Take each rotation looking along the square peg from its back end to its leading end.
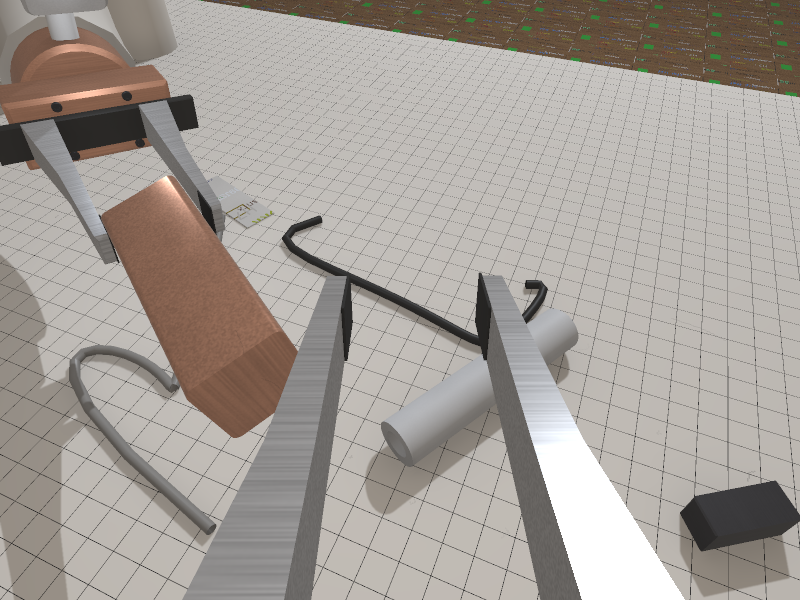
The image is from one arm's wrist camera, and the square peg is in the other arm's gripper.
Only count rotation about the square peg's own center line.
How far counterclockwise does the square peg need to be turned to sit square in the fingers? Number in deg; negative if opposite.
20

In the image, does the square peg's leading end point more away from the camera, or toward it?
Toward

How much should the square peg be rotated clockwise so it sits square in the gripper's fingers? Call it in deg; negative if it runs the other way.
-20
